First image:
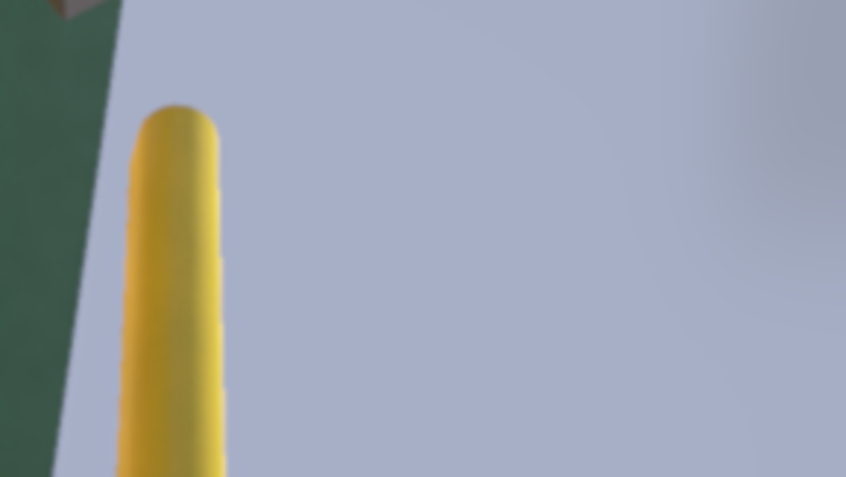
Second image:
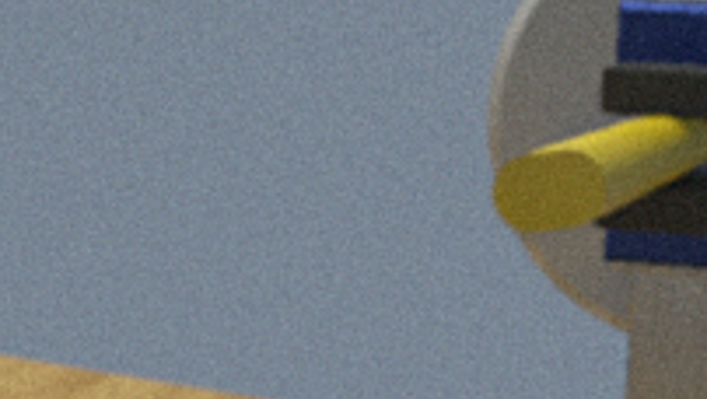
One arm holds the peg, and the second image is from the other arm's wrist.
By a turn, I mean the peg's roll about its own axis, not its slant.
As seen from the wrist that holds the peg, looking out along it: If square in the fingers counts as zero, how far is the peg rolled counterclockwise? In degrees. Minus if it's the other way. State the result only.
-12.3
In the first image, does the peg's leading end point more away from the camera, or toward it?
Away
